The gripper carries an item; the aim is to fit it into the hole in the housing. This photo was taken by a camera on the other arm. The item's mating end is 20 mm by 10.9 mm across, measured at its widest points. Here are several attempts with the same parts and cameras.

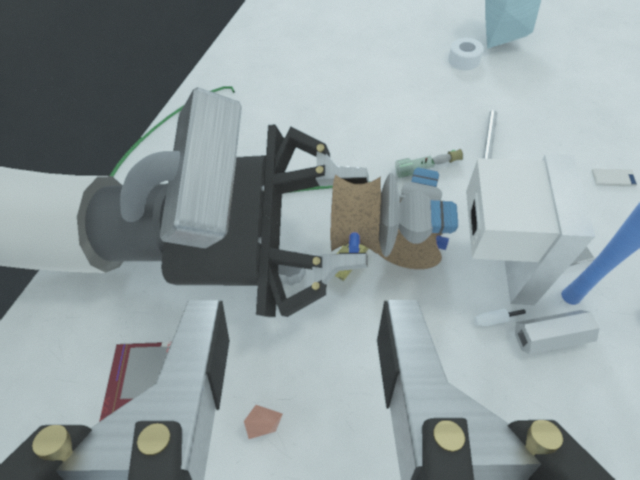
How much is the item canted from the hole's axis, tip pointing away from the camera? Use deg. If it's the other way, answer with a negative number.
0
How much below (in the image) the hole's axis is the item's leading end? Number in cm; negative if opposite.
0.05
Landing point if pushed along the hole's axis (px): [473, 219]

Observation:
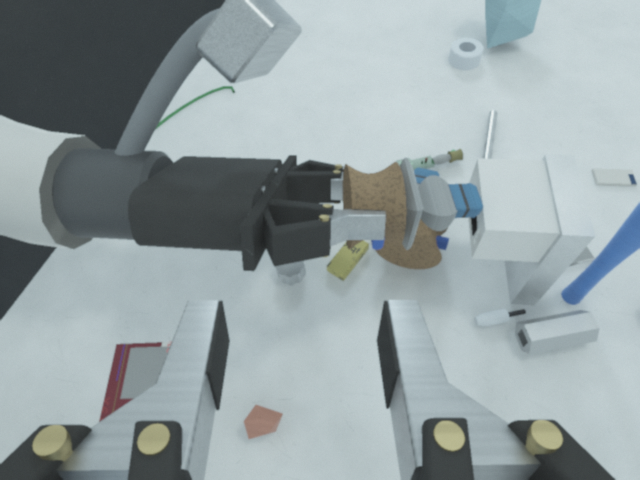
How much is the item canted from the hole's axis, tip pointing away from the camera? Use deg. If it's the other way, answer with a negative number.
9
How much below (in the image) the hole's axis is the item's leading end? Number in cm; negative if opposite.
-1.05
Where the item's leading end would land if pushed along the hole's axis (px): [481, 201]
